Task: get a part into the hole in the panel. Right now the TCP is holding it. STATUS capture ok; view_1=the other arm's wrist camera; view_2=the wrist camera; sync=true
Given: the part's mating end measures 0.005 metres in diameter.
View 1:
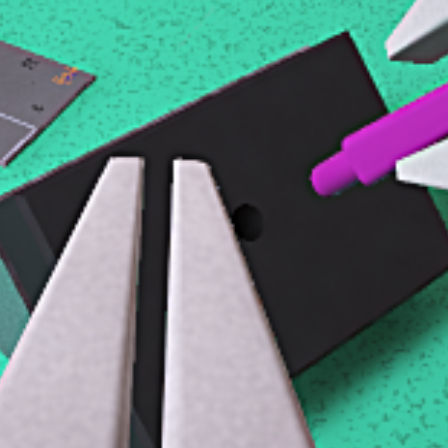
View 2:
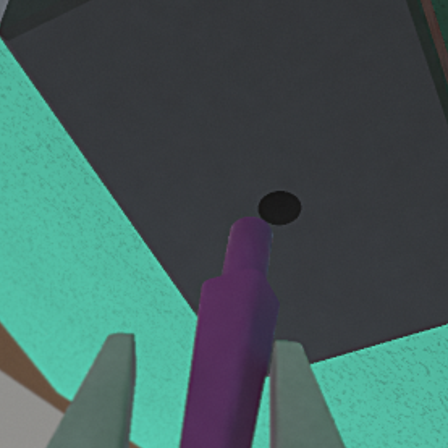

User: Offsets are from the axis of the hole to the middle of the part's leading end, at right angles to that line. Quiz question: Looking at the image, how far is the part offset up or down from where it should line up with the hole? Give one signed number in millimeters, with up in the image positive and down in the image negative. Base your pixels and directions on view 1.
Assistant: +2 mm
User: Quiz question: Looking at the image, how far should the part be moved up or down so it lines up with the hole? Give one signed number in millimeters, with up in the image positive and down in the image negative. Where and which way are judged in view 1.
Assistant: -2 mm
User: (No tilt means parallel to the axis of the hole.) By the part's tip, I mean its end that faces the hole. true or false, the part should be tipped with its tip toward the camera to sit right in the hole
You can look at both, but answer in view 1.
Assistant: false
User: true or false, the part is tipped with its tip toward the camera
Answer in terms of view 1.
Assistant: true
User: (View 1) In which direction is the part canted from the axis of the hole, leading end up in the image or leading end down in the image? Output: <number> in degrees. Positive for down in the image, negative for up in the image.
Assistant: 6
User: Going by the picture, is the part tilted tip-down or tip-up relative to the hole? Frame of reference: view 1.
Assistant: tip-down
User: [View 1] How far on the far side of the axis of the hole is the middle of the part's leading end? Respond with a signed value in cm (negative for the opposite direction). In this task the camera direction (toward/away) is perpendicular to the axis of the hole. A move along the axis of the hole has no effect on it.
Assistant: 0.7
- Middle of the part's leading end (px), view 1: (325, 181)
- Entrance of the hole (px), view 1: (248, 222)
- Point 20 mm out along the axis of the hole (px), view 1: (322, 195)
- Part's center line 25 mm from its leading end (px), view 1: (432, 118)
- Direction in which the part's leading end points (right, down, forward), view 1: [-0.43, 0.30, 0.85]
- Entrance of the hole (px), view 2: (279, 208)
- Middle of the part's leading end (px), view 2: (251, 232)
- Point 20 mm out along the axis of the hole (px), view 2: (283, 318)
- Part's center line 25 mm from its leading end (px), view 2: (223, 398)
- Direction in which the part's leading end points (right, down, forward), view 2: [0.14, -0.74, 0.65]
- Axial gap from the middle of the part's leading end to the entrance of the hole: 1.2 cm
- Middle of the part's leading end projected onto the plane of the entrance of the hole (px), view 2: (251, 168)
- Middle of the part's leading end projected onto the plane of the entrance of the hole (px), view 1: (280, 198)
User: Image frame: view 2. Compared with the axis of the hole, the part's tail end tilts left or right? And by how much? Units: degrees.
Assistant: Left, 6°
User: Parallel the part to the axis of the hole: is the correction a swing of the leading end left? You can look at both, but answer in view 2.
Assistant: Yes
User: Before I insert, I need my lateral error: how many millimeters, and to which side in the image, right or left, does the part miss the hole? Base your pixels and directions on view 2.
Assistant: 3 mm, left
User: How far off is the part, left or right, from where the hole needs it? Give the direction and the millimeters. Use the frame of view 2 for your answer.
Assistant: 3 mm left
